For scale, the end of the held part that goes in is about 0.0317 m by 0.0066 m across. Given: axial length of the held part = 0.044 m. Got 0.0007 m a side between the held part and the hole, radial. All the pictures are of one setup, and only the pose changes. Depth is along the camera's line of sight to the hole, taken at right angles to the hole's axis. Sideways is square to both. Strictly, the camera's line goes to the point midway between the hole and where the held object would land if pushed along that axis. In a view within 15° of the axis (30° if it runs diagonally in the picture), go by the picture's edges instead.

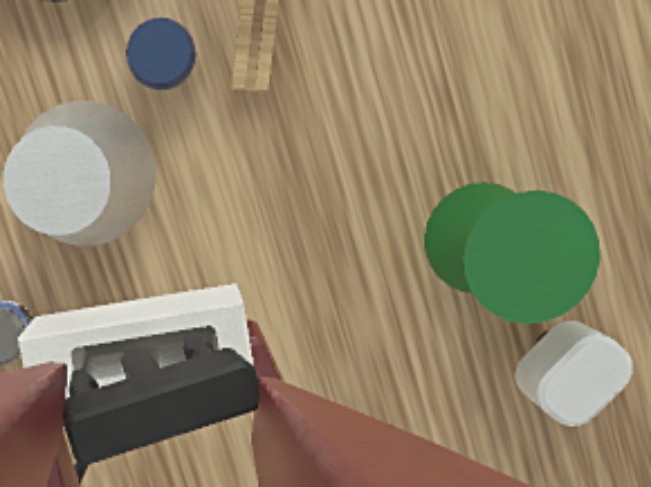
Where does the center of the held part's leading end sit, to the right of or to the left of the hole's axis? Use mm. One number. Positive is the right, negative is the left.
-1.7

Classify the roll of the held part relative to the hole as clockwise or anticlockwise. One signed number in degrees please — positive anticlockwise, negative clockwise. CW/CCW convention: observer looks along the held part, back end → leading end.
6

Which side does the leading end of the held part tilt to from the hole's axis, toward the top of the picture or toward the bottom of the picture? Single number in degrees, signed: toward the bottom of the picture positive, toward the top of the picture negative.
1

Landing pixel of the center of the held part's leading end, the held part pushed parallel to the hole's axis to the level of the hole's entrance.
[137, 362]

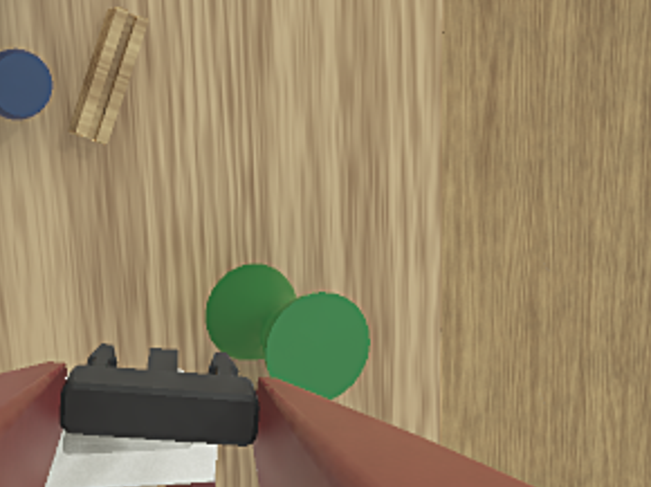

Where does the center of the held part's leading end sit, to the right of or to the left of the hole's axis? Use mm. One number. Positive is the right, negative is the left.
2.6

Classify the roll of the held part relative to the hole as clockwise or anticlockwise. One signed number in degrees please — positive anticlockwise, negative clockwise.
0

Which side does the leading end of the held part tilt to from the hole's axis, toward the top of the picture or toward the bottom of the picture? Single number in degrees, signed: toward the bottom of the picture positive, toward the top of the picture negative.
4

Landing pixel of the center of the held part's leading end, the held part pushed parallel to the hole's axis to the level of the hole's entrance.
[139, 345]

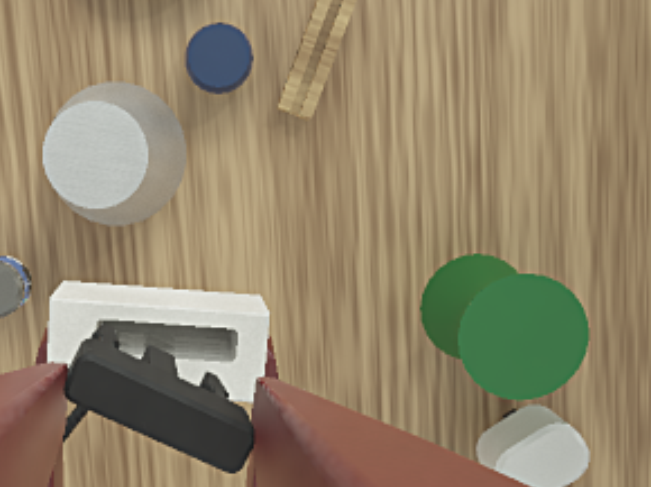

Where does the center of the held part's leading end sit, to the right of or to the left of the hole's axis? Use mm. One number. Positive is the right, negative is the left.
-2.4

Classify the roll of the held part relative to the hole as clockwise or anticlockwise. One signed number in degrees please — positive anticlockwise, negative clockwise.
-22

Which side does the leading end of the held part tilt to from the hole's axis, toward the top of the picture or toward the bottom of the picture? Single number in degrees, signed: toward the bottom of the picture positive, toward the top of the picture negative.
0

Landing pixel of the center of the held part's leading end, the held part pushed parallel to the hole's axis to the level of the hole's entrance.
[156, 351]

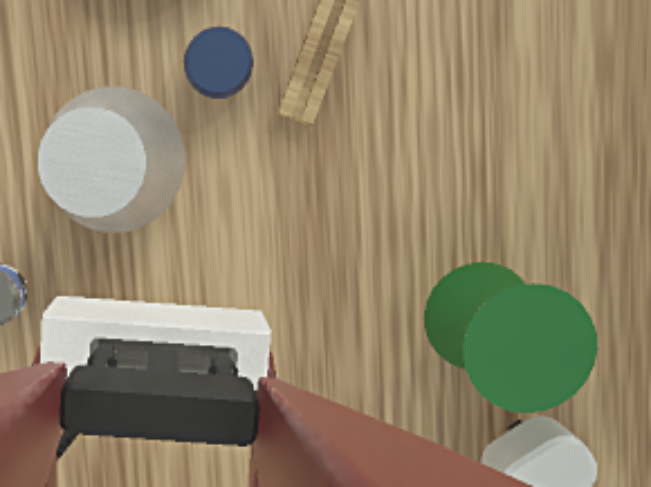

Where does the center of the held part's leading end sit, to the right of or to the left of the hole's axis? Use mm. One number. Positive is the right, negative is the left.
0.0

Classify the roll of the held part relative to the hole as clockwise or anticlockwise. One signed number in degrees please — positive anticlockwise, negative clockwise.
0

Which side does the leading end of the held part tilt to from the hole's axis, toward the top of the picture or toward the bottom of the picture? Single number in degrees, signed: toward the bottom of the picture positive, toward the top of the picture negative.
0

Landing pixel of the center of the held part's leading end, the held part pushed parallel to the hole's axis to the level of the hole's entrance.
[163, 360]

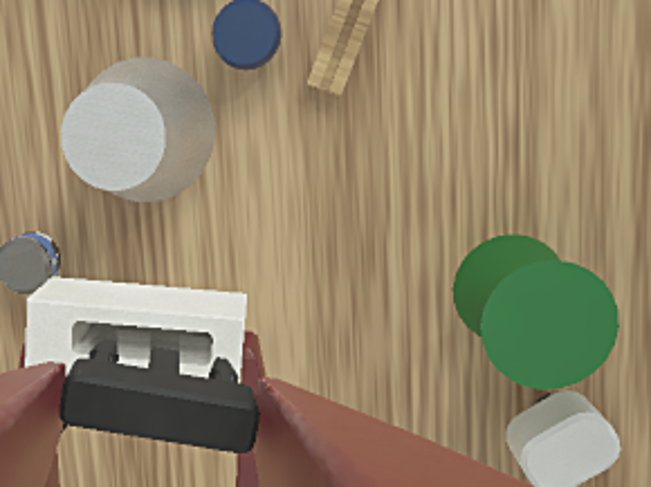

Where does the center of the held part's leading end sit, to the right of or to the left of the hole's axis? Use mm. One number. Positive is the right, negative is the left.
6.2

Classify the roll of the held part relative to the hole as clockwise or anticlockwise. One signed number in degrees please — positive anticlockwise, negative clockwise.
-5

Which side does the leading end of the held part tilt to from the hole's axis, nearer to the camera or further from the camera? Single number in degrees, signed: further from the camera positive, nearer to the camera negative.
4

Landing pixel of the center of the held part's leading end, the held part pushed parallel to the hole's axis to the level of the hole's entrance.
[168, 348]

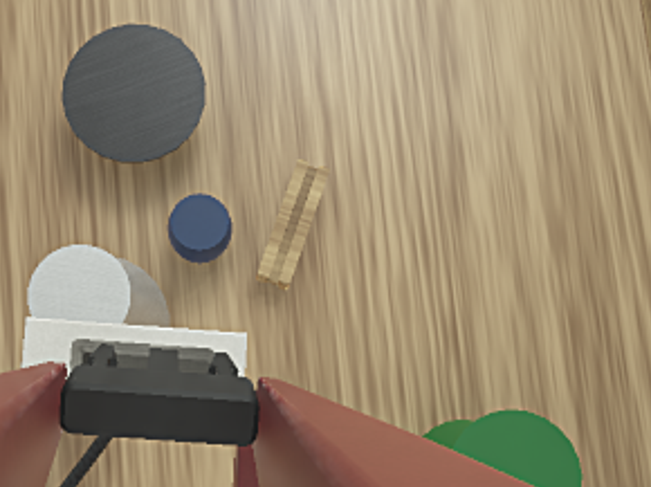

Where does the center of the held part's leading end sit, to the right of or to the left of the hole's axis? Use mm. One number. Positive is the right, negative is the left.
4.7

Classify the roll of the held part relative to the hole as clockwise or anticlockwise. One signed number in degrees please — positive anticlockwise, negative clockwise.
0

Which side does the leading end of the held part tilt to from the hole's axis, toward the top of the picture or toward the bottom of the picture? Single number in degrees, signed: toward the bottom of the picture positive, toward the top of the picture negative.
-18

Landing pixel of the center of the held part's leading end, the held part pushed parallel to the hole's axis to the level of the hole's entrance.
[163, 366]

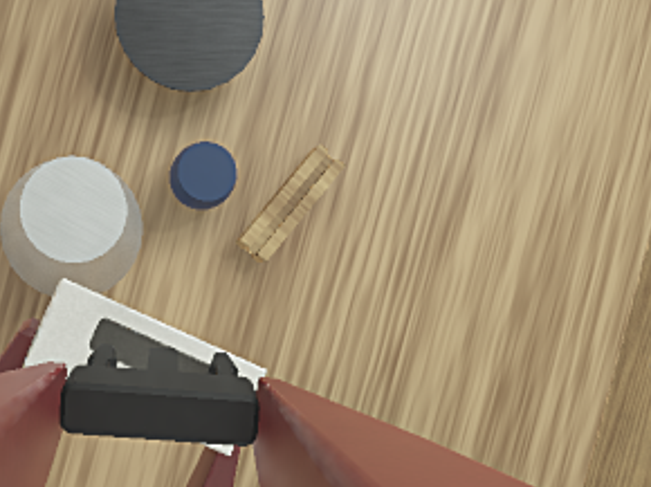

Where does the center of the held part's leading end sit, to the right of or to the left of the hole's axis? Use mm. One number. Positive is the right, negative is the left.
-0.2

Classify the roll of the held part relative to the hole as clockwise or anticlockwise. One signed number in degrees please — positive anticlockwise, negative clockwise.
21

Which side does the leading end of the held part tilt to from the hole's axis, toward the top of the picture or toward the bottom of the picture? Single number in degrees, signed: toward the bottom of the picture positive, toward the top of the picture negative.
-9

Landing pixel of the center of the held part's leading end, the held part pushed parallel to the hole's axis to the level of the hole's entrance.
[160, 361]

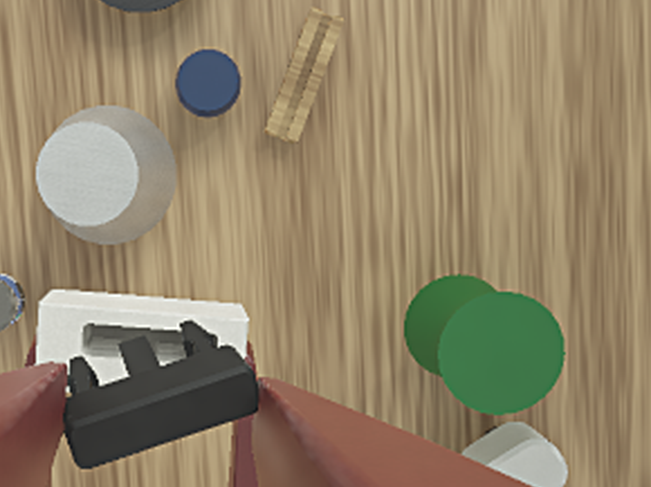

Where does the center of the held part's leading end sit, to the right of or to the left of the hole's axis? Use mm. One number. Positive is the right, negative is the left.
-2.5

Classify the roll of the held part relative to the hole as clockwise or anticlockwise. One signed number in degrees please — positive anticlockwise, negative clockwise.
21

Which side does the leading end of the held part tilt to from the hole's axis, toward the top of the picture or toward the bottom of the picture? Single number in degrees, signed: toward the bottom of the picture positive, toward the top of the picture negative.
-6

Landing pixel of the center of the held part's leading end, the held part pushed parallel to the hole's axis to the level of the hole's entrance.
[139, 335]
